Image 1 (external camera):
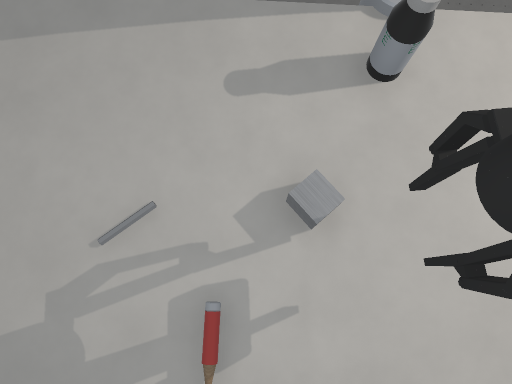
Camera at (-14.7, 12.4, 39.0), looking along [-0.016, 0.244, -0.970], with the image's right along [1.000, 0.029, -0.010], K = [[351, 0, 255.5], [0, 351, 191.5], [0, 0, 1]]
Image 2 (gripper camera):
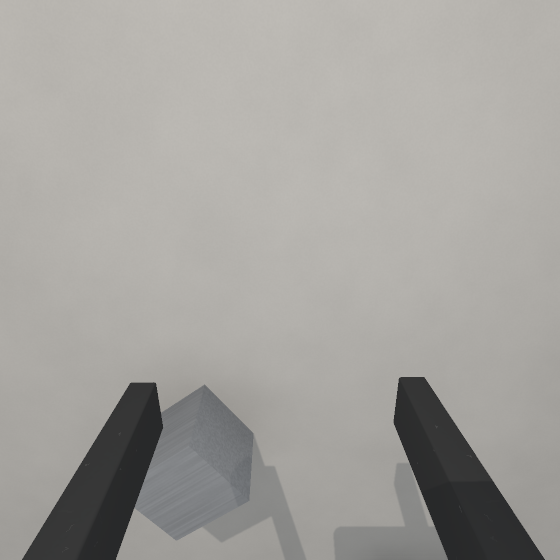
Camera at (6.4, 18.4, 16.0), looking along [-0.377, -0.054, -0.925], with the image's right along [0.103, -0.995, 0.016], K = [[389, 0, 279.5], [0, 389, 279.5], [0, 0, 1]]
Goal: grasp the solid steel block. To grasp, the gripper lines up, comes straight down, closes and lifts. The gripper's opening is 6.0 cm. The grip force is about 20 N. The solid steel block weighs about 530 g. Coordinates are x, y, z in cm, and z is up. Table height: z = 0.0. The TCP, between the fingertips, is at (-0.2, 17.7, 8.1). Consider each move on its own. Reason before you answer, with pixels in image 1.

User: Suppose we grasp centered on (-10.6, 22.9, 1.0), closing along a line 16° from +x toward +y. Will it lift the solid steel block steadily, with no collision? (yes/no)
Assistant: Open fingertips: (272, 191) and (324, 178)
Their height above the table: 1.0 cm
Way in: clear.
The fingers overlap it by 2.9 cm from their tips.
They meet a corner or a slope.
That's too steep for friction to hold.
Answer: no

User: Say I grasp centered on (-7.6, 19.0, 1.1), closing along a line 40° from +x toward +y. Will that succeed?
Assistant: Open fingertips: (304, 236) and (346, 202)
Their height above the table: 1.1 cm
Way in: clear.
The fingers overlap it by 2.9 cm from their tips.
Width at the pads: 3.9 cm
Once gripped, the pads press on it head-on.
Weight: about 530 g
Center of mass: (313, 200), 2.1 cm horizontally from the middle of where it's gripped
The pads can hold that.
Answer: Yes

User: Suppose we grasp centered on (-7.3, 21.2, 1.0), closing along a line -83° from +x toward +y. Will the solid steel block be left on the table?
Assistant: Open fingertips: (324, 173) and (331, 226)
Their height above the table: 1.0 cm
Way in: clear.
The fingers overlap it by 2.9 cm from their tips.
They meet a corner or a slope.
That's too steep for friction to hold.
Answer: Yes
